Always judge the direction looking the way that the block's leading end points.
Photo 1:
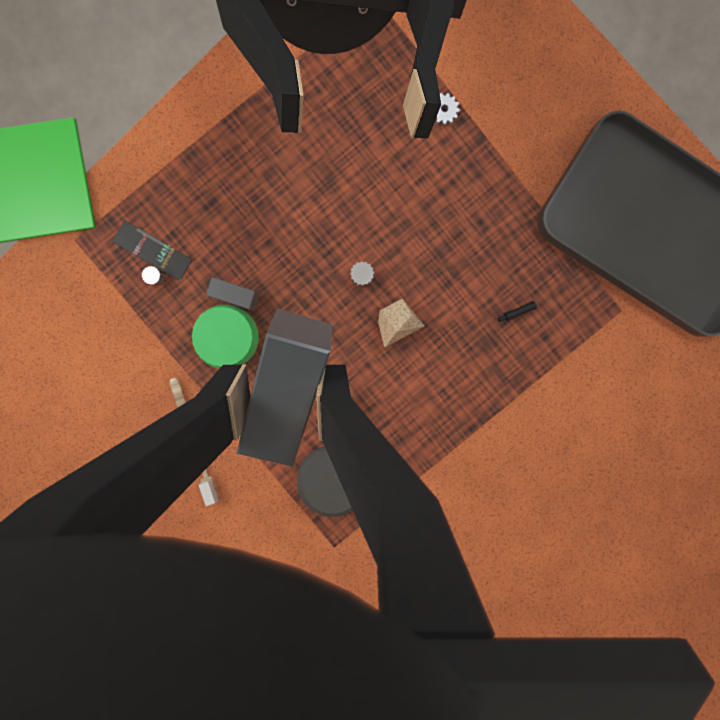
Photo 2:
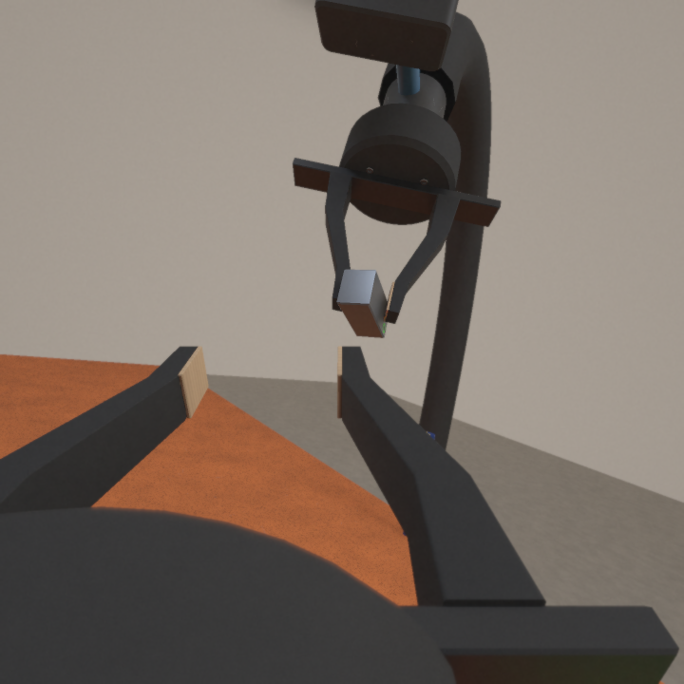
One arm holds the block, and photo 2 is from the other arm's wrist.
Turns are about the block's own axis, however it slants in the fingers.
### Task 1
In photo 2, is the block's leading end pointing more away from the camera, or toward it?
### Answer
toward

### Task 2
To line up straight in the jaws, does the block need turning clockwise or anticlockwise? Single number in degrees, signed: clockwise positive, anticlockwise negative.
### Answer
-18
